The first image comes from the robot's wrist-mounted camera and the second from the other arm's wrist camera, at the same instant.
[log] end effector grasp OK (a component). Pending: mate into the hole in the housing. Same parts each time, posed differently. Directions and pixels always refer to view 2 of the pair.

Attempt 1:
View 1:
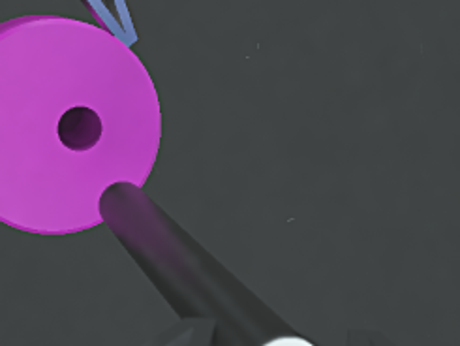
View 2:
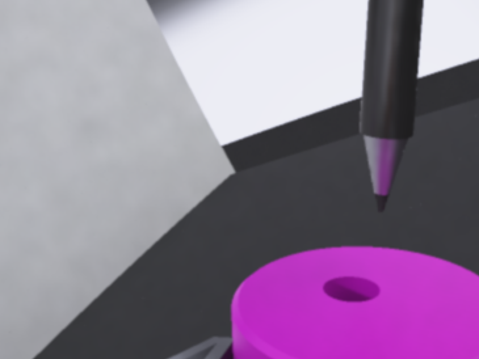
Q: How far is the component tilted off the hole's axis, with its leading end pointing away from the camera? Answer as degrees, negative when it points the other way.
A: 0

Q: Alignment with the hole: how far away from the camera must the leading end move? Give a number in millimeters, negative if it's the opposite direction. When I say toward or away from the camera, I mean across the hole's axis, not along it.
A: -12

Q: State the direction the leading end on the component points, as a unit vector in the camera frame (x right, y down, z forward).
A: [-0.07, 0.95, 0.31]

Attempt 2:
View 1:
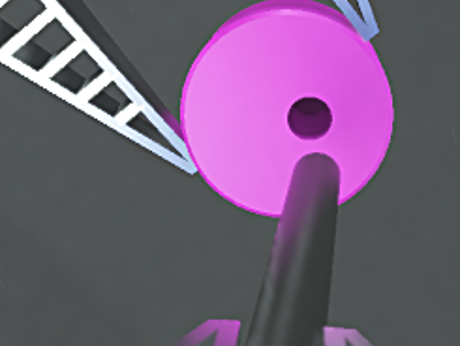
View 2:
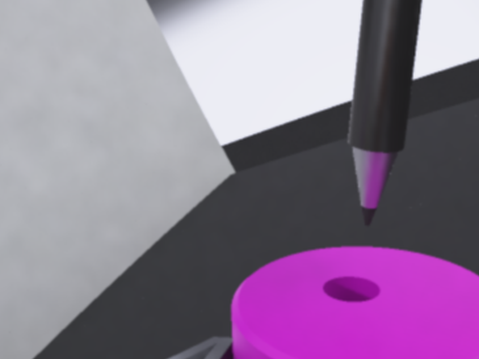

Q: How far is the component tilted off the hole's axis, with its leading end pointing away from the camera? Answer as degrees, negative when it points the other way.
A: 2

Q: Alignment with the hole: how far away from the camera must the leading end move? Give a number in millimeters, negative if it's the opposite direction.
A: -7

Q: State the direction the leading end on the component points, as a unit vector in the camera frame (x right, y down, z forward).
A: [-0.11, 0.93, 0.34]
